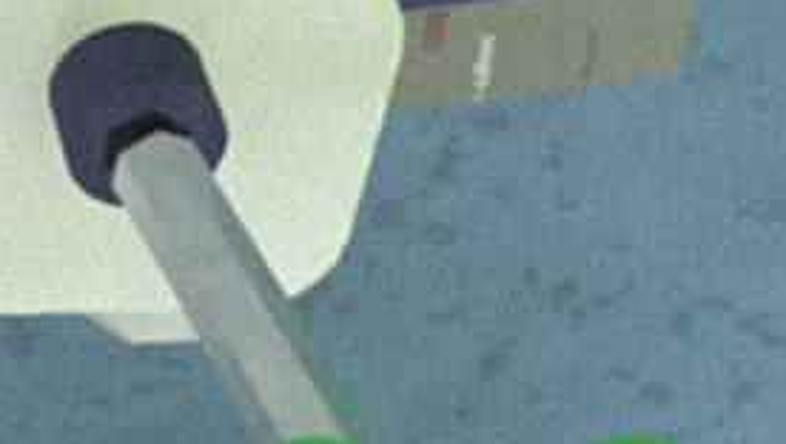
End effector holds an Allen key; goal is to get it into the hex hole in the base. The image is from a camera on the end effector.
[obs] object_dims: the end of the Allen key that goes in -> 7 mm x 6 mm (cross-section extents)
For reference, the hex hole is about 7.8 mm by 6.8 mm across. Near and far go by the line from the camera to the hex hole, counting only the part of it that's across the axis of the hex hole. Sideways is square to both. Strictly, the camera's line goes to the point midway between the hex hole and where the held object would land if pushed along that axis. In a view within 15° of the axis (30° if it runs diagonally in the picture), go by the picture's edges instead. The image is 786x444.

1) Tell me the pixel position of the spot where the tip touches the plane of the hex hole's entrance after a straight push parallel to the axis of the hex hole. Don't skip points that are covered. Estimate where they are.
(134, 114)
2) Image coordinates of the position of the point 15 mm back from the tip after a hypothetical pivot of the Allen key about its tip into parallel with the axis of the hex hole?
(195, 294)
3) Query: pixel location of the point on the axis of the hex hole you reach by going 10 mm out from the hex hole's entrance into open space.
(174, 230)
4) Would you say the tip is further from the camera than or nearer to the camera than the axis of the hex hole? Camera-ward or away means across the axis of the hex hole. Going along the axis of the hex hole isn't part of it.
nearer
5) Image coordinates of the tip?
(149, 158)
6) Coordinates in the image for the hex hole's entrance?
(146, 147)
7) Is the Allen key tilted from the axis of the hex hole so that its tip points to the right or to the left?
left
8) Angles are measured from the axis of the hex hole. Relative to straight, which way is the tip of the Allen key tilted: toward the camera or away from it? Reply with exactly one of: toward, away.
toward
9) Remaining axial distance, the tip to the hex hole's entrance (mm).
6 mm
